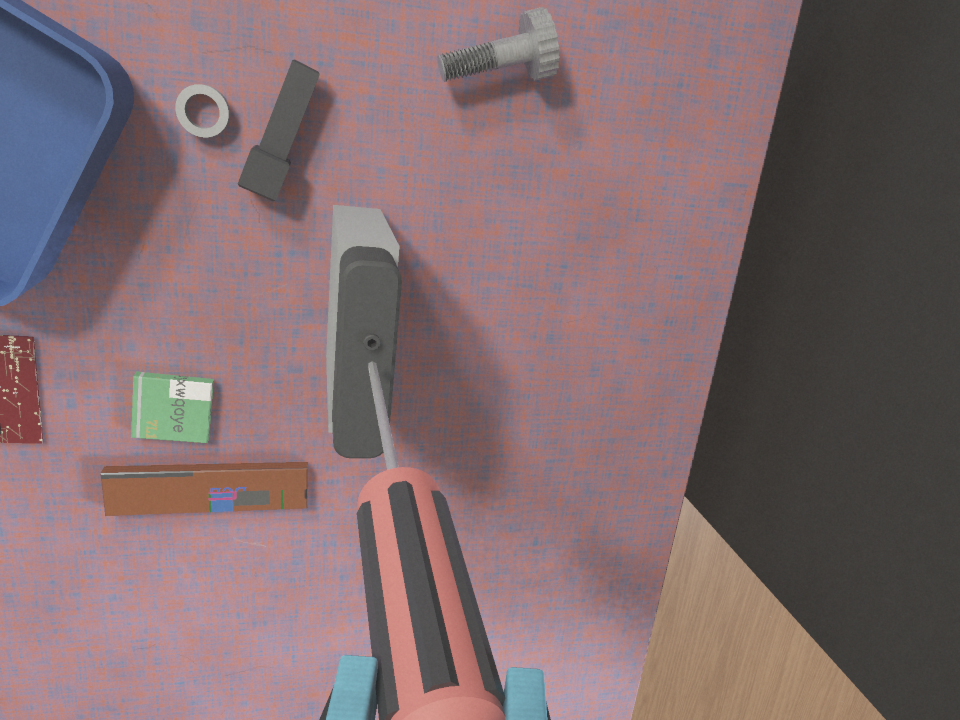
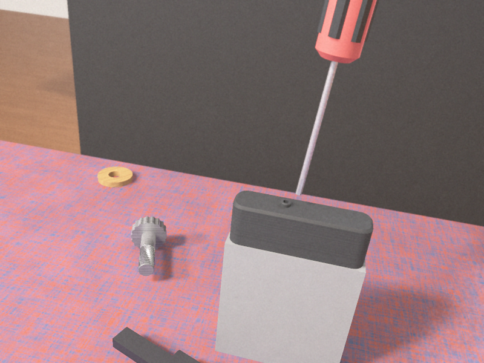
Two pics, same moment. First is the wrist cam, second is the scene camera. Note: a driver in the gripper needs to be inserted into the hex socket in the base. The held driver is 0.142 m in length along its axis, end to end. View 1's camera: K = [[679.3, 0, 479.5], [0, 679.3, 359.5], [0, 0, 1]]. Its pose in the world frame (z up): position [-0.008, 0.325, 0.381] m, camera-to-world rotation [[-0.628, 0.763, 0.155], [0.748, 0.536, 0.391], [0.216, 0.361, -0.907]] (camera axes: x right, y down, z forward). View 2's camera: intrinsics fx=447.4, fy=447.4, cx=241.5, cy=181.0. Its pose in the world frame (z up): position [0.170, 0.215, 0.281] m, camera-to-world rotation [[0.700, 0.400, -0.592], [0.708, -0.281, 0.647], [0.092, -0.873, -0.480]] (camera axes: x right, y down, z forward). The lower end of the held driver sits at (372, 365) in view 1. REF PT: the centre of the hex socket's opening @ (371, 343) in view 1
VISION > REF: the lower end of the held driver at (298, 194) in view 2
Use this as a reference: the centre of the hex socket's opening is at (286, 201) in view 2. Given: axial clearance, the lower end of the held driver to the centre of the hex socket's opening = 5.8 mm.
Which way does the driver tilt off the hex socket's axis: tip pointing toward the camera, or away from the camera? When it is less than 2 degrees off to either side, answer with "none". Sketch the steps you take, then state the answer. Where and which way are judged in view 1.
Tip at (372, 365)
50 mm back along its center line: (388, 444)
If it were straight, that would be at (385, 431)
The difference has a component of 13.1 px away from the camera
At about 3.19 px/mm, that's 13.1 / 3.19 = 4.1 mm
Its rear end leans asin(4.1 / 50) = 5° that way, so its tip points toward the camera
Answer: toward

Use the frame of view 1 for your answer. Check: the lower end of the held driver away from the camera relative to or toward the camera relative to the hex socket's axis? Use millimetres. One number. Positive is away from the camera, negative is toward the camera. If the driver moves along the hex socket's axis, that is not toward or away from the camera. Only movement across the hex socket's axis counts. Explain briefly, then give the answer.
View 1: tip at (372, 365), hex socket at (371, 343)
View 2: tip at (298, 194), hex socket at (286, 201)
Let g be the gap along the axis, d the offset away from view 1's camera, and s the offset to the right in view 1
s ≈ -1.4 mm
In view 1 it looks 7.3 mm out along the axis: 0.35 g + 0.94 d + 0.01 s = 7.3
In view 2 it looks 4.9 mm out along the axis: 0.86 g + 0.1 d + 0.5 s = 4.9
Solving: g = 5.9 mm, d = 5.6 mm
Answer: +5.6

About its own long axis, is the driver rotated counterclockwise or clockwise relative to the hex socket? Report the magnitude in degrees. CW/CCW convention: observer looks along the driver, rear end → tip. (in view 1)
Can't tell exactly from this view: probably between 13 degrees clockwise and 15 degrees counterclockwise. A closer look or another angle would help.

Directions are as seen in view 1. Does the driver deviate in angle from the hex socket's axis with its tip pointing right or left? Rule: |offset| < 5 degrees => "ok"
ok
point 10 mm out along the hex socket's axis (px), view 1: (374, 353)
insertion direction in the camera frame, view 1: [-0.22, -0.36, 0.91]
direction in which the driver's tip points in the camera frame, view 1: [-0.23, -0.43, 0.87]
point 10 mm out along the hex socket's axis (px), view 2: (288, 185)
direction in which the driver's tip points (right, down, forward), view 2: [-0.17, 0.87, 0.47]
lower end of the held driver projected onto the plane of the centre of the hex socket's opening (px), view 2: (296, 203)
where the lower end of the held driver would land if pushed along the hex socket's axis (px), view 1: (370, 358)

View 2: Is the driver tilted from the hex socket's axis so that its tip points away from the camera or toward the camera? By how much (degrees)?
toward, 1 degree
